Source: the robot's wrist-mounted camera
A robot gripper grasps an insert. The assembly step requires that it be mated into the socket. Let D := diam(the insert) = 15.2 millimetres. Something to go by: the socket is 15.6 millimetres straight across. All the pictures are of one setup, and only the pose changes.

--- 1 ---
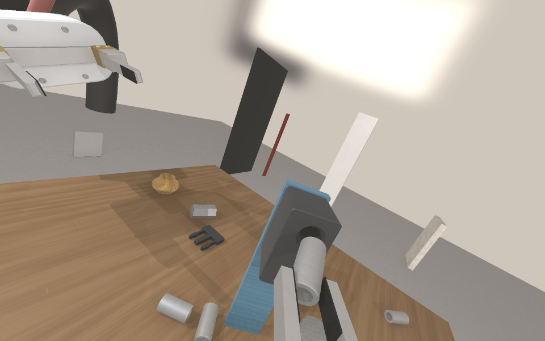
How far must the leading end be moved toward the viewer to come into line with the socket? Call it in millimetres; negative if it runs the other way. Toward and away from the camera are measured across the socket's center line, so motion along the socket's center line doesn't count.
-0.1
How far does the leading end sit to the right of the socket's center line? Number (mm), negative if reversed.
0.0
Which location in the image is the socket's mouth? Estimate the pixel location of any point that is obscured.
(310, 238)
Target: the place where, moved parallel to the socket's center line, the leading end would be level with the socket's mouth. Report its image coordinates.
(310, 238)

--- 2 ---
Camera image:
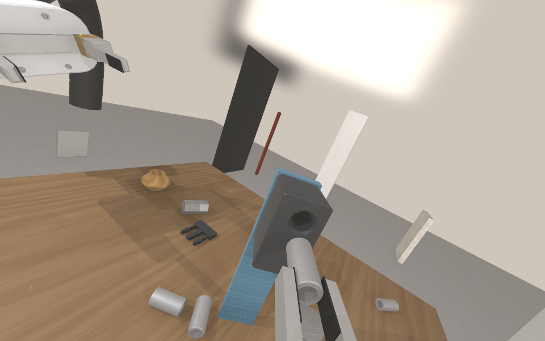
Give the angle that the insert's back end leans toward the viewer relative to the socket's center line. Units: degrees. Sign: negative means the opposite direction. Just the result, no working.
1
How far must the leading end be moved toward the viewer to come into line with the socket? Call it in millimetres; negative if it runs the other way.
8.5
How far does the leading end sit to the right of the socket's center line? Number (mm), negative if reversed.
-6.5
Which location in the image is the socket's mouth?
(302, 222)
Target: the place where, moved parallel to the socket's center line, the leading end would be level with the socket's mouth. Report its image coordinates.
(295, 236)

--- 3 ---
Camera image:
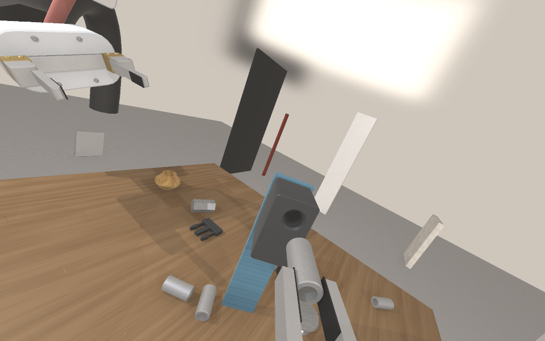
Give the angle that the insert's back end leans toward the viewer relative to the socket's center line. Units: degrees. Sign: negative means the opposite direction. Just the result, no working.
0
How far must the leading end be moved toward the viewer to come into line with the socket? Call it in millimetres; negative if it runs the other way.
0.0
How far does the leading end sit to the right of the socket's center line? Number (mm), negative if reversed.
0.0
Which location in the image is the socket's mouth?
(293, 220)
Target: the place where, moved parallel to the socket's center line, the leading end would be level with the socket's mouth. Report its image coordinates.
(293, 220)

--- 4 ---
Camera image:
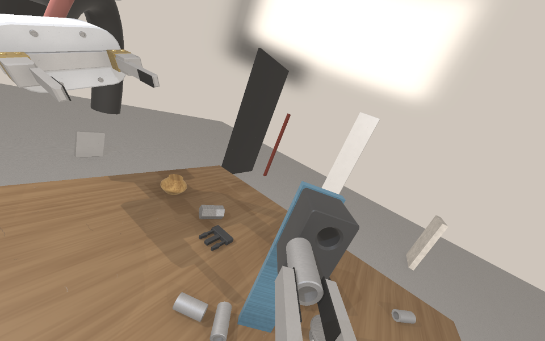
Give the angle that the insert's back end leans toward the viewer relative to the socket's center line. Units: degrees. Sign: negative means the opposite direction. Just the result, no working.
0
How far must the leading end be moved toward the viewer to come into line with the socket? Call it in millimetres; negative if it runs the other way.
-7.7
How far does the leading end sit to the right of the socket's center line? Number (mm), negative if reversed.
-19.9
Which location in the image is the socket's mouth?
(329, 238)
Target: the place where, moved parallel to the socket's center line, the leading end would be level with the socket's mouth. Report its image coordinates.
(296, 237)

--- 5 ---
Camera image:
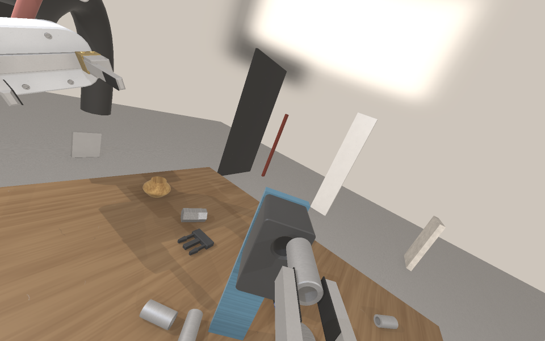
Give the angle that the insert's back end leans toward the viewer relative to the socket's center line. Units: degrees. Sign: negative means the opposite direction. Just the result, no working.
0
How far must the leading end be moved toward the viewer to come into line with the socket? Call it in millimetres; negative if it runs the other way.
-2.9
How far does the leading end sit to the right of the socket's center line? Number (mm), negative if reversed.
8.4
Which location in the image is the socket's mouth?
(284, 248)
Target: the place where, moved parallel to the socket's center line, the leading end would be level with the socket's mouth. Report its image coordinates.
(297, 242)

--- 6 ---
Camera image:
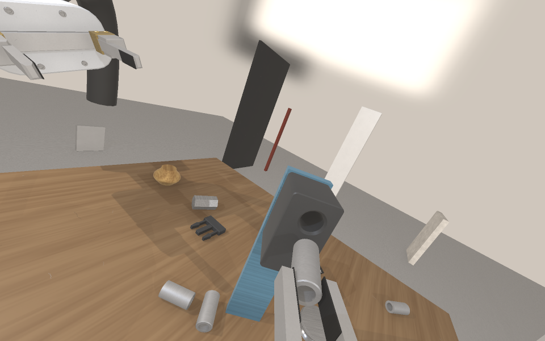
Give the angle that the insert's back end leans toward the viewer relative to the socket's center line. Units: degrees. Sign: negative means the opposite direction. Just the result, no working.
6
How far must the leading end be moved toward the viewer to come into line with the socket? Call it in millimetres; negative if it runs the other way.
10.9
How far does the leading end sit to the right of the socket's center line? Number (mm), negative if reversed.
-7.7
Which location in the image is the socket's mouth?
(312, 223)
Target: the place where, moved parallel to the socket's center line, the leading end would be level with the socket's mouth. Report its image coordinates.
(303, 239)

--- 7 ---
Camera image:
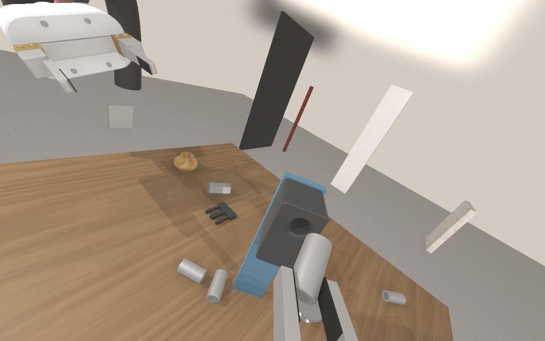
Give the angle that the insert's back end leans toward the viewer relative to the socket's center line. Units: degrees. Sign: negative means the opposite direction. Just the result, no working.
-11
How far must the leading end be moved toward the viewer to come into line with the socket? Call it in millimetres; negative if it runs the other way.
-9.7
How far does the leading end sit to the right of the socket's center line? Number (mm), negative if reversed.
11.0
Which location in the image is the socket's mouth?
(300, 228)
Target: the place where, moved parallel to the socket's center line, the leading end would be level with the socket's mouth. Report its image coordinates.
(315, 216)

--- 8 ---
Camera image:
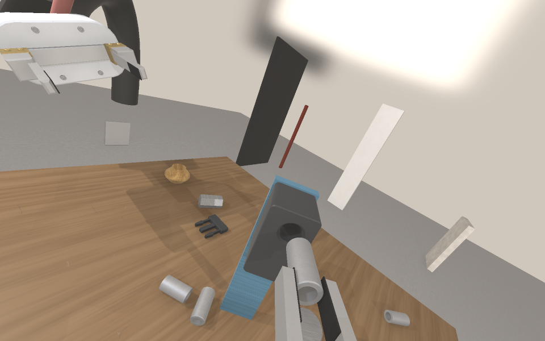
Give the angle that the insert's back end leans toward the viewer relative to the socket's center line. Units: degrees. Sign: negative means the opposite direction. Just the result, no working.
2
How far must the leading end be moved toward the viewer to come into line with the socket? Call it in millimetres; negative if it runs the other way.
2.1
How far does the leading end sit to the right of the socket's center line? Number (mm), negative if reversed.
4.7
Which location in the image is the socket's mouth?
(290, 234)
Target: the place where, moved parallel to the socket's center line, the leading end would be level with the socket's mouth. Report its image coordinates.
(298, 237)
